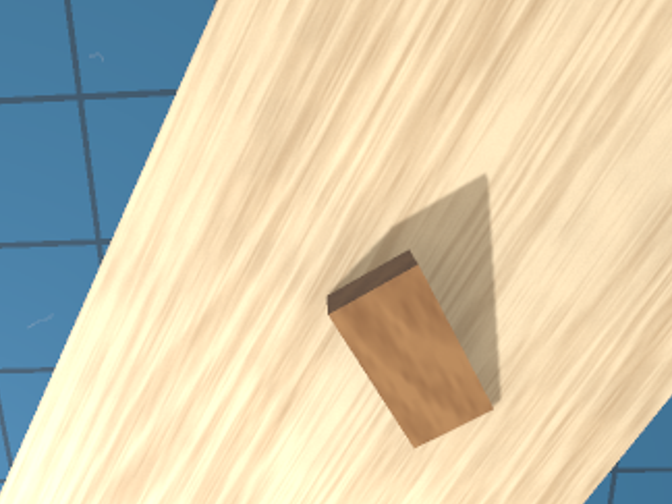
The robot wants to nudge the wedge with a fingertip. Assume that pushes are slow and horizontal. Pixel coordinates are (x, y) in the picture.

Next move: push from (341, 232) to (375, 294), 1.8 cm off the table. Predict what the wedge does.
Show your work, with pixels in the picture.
In the picture, it goes mostly down.
The center of mass is at (402, 339). Projected to the push's height, it's at (405, 347).
The push's line passes through the center of mass.
Pushing down, through the center of mass, slides it with almost no turn.
Answer: It slides along with almost no turn.
